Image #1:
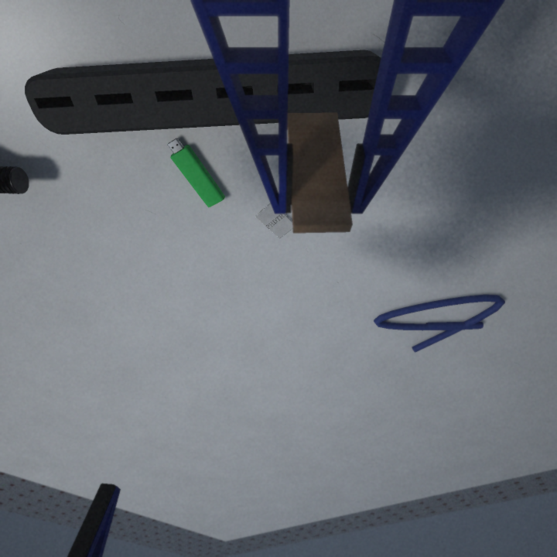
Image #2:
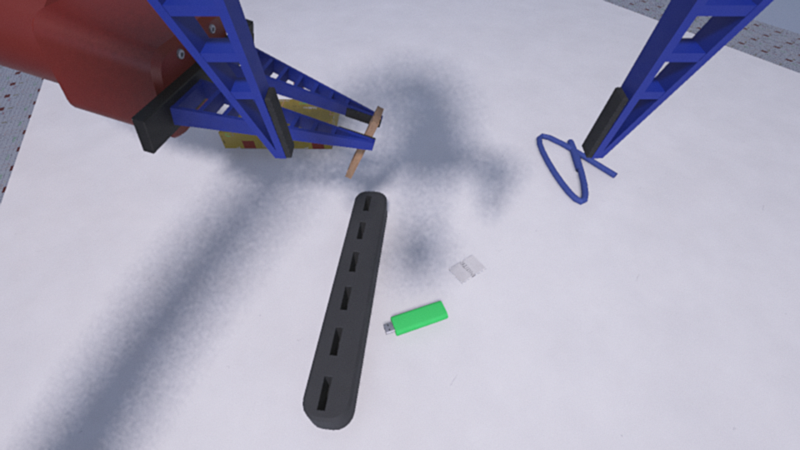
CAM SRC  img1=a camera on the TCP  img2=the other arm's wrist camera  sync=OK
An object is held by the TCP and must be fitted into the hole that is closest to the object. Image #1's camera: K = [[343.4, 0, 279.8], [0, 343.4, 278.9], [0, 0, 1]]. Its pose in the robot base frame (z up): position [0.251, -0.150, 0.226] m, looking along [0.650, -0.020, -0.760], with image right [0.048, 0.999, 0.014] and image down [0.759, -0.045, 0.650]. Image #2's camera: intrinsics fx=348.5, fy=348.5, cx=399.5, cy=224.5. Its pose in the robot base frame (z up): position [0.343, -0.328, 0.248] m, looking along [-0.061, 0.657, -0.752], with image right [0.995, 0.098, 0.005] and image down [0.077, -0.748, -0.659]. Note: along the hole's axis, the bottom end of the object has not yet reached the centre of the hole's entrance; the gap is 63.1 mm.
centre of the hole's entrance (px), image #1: [295, 88]
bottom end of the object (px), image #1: [311, 117]
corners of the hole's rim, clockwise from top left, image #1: [277, 84], [314, 82], [314, 92], [278, 94]
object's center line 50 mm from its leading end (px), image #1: [322, 229]
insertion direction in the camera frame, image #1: [-0.01, -0.65, 0.76]
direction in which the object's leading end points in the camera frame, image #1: [-0.03, -0.91, 0.40]
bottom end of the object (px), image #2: [351, 169]
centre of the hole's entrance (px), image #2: [361, 230]
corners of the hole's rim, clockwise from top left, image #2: [360, 221], [365, 221], [362, 239], [356, 238]
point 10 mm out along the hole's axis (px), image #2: [360, 222]
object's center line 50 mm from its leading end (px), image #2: [378, 115]
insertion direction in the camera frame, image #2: [-0.01, 0.66, 0.75]
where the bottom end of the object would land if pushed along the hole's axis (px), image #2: [358, 227]
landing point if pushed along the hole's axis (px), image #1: [301, 82]

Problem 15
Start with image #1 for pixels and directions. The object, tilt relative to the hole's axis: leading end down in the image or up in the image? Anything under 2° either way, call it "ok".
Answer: up

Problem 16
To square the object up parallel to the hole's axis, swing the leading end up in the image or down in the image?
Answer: down

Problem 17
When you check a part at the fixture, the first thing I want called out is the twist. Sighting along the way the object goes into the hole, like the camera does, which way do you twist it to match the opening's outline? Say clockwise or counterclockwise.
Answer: counterclockwise

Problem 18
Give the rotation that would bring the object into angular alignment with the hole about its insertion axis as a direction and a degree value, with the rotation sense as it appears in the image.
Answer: anticlockwise 3 deg

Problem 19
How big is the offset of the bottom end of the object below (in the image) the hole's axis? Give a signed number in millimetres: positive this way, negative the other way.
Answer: -3.1

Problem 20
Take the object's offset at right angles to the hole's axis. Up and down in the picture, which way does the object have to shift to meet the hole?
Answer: Down

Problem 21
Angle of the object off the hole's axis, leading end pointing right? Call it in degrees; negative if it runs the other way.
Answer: -1

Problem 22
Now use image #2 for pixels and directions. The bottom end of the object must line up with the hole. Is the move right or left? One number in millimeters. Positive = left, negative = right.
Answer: -2.1

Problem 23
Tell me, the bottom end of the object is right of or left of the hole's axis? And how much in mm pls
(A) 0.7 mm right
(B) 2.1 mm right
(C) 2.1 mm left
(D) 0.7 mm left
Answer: C
